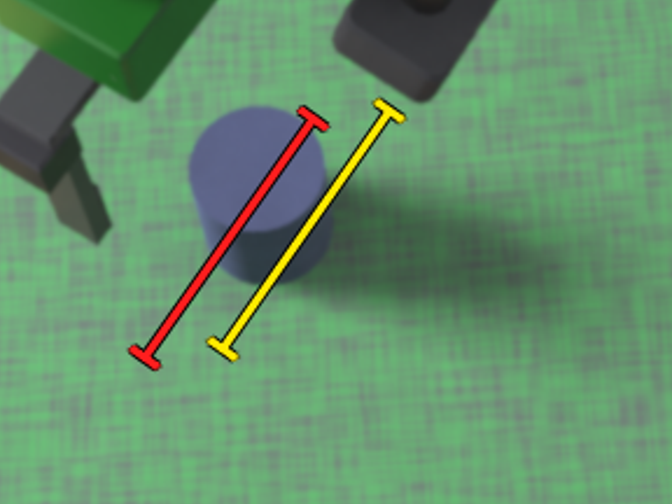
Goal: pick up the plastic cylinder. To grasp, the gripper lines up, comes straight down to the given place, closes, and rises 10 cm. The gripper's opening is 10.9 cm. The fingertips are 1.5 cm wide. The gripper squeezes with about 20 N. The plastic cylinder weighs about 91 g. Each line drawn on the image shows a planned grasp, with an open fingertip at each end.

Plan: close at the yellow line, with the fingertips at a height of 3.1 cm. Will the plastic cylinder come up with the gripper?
No
